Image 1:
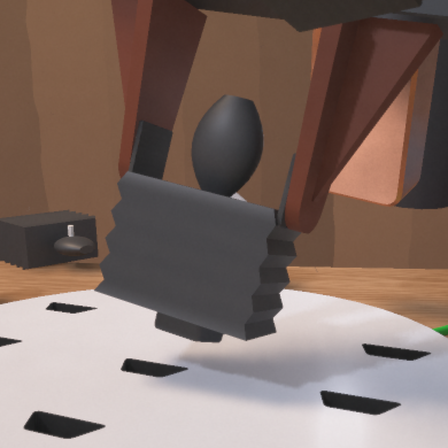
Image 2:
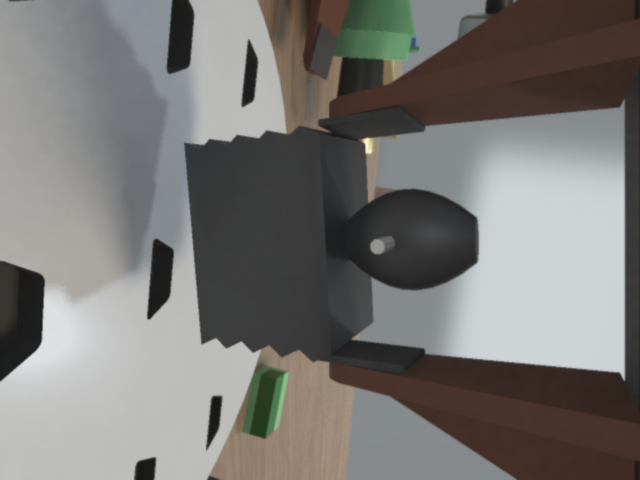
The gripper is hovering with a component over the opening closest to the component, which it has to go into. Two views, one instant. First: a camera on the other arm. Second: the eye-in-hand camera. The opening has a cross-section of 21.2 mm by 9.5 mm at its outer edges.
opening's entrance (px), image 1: [149, 368]
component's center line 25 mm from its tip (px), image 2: [294, 240]
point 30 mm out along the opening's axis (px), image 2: [268, 299]
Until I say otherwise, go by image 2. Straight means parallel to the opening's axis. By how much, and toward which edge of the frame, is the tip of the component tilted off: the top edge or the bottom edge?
7° toward the bottom edge
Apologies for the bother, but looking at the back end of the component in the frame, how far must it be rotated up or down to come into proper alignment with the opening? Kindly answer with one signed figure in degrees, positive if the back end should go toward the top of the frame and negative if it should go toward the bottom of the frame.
-7°
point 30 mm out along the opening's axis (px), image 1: [143, 265]
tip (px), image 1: [181, 333]
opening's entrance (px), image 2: [161, 277]
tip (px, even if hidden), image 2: [209, 240]
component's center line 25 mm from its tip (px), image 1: [203, 243]
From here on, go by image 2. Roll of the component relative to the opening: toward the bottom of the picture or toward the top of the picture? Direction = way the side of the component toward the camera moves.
down
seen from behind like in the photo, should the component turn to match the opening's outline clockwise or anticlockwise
clockwise
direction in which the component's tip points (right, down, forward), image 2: [-0.88, 0.00, 0.48]
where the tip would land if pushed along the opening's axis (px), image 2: [167, 232]
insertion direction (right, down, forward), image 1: [0.01, 0.96, 0.29]
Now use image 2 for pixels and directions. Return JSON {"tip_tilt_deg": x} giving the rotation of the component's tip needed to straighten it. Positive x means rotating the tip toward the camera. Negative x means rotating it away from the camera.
{"tip_tilt_deg": 15}
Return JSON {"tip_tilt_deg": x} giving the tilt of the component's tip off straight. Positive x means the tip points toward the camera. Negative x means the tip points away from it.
{"tip_tilt_deg": -15}
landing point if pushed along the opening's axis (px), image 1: [183, 375]
